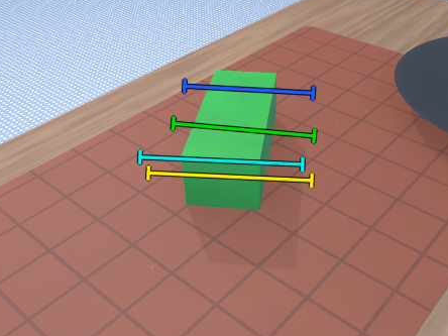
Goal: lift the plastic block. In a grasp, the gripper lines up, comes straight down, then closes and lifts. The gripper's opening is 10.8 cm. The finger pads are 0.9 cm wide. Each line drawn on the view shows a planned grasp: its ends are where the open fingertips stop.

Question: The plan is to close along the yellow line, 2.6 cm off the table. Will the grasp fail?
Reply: No.
